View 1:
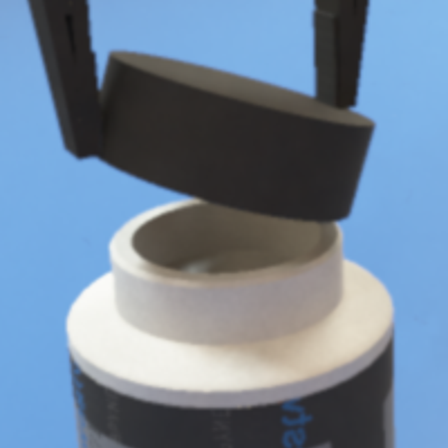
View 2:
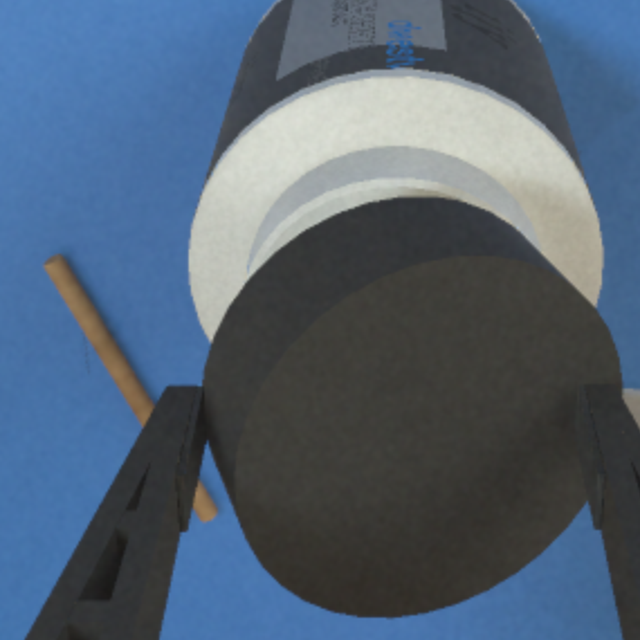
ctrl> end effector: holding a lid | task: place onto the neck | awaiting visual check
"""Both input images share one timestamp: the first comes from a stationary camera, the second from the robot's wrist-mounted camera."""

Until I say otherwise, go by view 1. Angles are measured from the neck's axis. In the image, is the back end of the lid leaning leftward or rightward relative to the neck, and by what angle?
Rightward, 18°
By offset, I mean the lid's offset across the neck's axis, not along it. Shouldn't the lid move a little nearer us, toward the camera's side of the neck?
No
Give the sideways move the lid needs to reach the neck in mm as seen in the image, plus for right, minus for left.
+0.8 mm
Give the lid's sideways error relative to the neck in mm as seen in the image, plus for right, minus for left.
-0.8 mm
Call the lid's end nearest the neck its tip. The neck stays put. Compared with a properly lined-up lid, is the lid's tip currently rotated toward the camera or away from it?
The tip is rotated 9° toward the camera.
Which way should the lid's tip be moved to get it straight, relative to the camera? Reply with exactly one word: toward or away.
away
